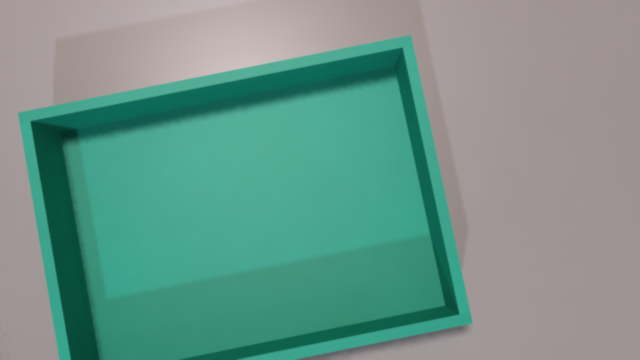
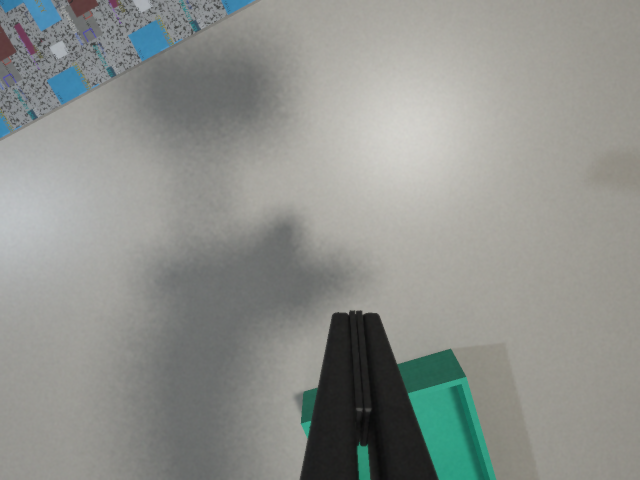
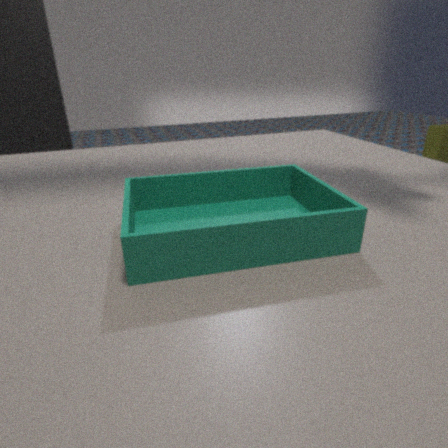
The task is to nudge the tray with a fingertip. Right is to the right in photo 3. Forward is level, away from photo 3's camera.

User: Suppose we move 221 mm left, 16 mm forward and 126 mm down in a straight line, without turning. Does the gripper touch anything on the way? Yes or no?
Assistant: Yes
